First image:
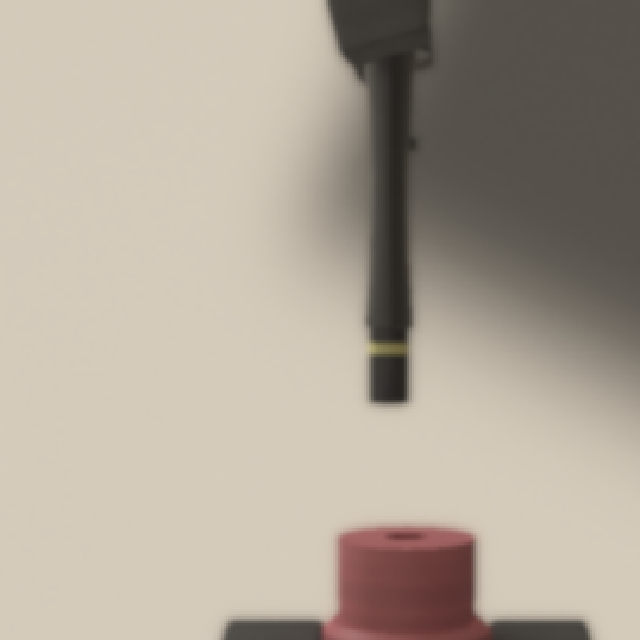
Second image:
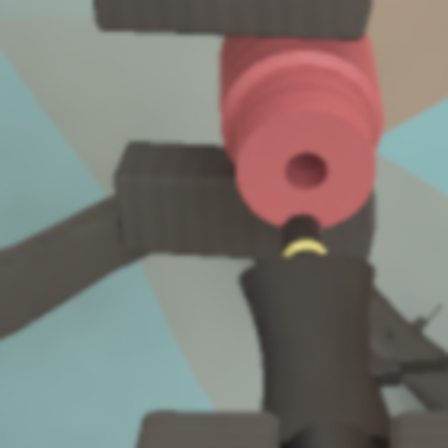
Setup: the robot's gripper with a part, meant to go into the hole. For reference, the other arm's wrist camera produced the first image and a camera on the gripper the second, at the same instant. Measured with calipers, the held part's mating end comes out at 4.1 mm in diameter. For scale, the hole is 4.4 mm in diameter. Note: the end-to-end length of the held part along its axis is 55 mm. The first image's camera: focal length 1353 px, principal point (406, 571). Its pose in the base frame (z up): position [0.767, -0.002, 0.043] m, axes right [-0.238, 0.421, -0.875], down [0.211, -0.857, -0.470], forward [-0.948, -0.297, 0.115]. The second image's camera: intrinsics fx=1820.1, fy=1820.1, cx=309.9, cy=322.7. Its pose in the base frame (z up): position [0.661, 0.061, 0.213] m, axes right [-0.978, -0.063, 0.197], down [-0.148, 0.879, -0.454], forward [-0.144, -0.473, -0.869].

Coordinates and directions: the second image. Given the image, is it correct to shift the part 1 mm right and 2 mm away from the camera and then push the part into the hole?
Yes. It's already straight, so go ahead.
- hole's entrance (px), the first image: (406, 536)
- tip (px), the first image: (389, 404)
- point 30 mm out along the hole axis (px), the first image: (406, 229)
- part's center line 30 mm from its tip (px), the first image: (390, 83)
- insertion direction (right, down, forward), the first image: [0.00, 0.98, 0.19]
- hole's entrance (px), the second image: (306, 171)
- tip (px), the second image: (301, 230)
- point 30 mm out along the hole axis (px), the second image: (323, 352)
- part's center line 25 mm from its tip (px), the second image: (322, 398)
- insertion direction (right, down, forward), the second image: [-0.05, -0.59, 0.80]
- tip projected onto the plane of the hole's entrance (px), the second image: (295, 157)
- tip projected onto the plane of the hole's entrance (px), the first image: (389, 538)
